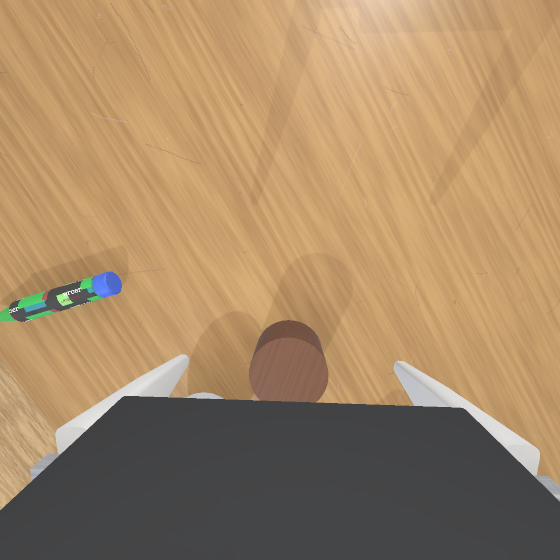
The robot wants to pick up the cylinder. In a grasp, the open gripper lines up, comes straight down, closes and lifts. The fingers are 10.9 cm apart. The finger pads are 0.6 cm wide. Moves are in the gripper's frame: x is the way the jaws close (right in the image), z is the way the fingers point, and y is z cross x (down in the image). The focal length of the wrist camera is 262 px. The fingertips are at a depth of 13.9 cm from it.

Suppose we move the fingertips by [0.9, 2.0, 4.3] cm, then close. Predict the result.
It's held firmly, and lifts cleanly.

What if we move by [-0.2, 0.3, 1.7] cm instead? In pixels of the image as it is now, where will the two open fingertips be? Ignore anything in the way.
[196, 351] and [379, 357]

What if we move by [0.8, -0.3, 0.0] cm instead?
[203, 355] and [410, 361]

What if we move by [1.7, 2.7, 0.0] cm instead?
[221, 406] and [423, 414]

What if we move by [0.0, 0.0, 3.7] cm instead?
[210, 335] and [372, 339]
